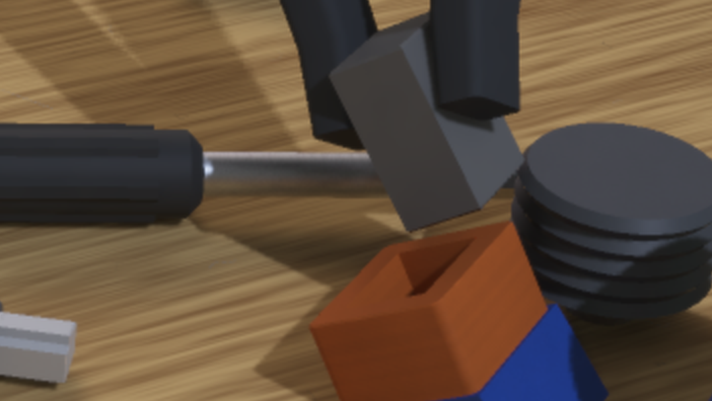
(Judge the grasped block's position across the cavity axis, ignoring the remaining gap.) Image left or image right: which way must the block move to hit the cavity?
Image left
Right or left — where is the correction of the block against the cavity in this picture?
Left
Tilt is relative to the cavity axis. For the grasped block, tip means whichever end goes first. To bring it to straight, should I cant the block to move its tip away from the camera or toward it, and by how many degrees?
Tip away from the camera, 3.2°
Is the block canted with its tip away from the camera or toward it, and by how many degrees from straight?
Tip toward the camera, 3.2°
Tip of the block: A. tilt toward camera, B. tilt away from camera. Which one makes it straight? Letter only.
B
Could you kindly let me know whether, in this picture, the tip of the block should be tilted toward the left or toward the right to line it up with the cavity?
The tip should be tilted toward the left.
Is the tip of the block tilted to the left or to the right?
The tip is tilted to the right.
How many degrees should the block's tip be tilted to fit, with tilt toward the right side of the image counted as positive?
-4.0°
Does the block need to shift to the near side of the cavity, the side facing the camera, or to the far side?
near
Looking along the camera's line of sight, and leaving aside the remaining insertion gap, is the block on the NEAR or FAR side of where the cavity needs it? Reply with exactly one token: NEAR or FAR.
FAR
